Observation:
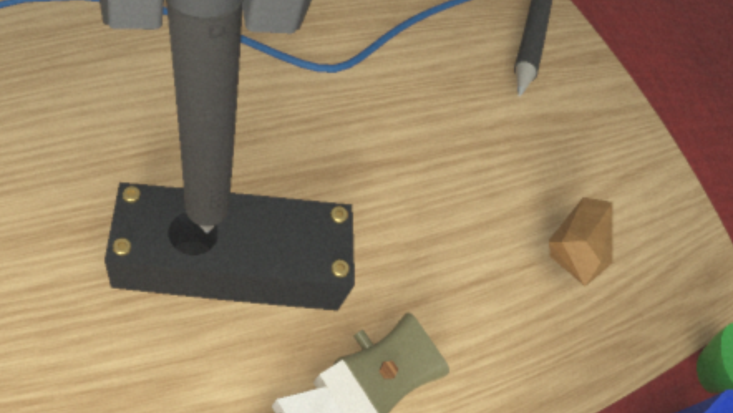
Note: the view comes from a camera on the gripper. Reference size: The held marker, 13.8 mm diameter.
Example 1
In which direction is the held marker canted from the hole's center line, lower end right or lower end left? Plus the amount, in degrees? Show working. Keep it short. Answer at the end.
Lower end at [207, 230]
50 mm back along its center line: [207, 162]
If it were straight, that would be at [214, 143]
The difference has a component of 6.3 px left
At about 3.69 px/mm, that's 6.3 / 3.69 = 1.7 mm
Its back end leans asin(1.7 / 50) = 2° that way, so its lower end points right
So: 2 degrees right
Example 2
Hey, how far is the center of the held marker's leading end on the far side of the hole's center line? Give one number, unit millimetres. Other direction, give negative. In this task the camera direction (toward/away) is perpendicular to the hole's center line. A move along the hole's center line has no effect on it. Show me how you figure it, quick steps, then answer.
Lower end at [207, 230], hole at [193, 232]
Gap along the axis ≈ 2.9 mm
Pushed straight in, it lands at [206, 234]
Its miss has a component of 1.2 px to the near side
Scale that way ≈ 2.53 px/mm
Offset = 1.2 / 2.53 = 0.5 mm
So: -0.5
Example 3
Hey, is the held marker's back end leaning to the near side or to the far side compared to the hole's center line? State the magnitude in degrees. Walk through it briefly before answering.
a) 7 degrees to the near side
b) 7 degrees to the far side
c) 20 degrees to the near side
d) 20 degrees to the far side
If it were straight, the held marker would be seen about 29° from end-on
It's seen about 22° from end-on
Its back end leans 29 - 22 = 7° to the near side, so its lower end points to the far side
So: a
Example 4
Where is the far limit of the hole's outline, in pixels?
[194, 211]
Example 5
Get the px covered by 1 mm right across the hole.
2.9
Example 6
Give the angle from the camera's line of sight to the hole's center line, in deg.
28
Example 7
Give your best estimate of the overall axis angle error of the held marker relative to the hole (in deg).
7
